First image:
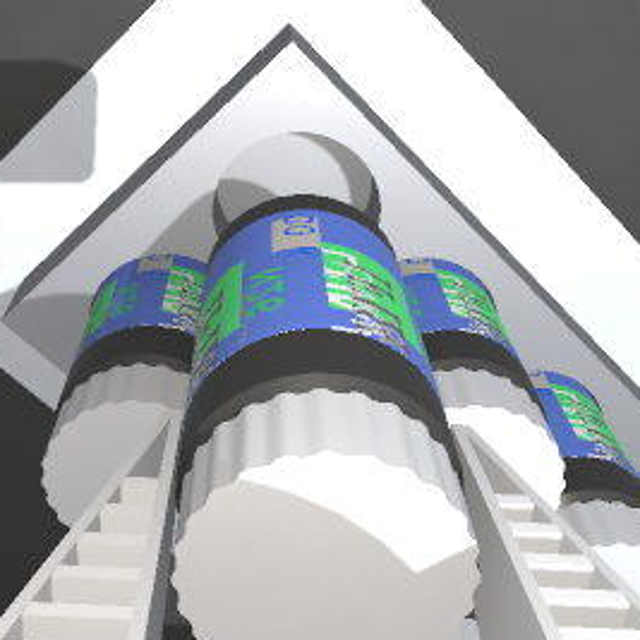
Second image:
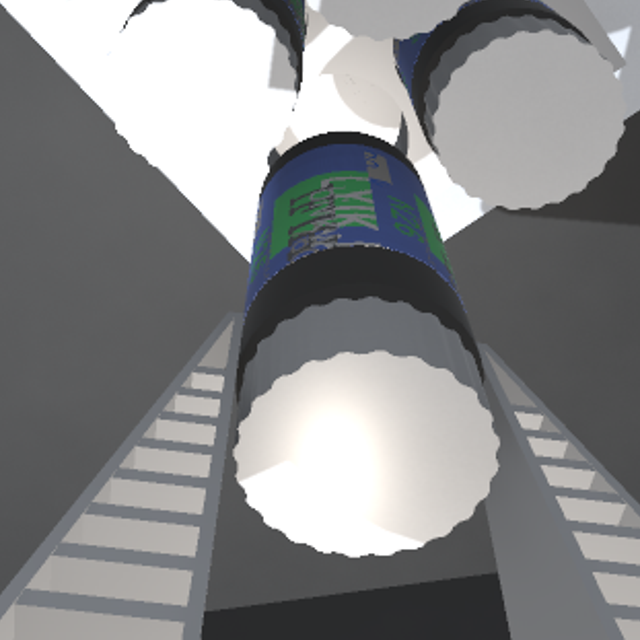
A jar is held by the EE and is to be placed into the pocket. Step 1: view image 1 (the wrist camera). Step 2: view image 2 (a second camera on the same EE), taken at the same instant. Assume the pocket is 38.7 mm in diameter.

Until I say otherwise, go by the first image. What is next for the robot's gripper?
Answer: It's lined up and straight, so guide it straight in.

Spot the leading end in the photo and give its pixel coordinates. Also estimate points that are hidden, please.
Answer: (301, 280)

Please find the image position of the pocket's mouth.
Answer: (296, 212)

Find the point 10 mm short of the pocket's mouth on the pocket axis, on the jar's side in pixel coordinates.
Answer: (298, 229)

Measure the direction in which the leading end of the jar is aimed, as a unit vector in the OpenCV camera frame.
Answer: [0.02, -0.37, 0.93]

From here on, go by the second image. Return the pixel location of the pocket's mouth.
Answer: (336, 143)

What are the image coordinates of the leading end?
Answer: (341, 204)

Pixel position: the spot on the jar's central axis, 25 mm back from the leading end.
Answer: (347, 262)

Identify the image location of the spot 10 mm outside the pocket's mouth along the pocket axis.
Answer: (337, 158)

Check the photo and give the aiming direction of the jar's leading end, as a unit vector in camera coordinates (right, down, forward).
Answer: [0.01, -0.38, 0.93]

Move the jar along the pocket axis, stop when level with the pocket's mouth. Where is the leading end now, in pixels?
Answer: (336, 145)

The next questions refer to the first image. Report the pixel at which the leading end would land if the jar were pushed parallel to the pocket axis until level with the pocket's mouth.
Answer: (295, 210)
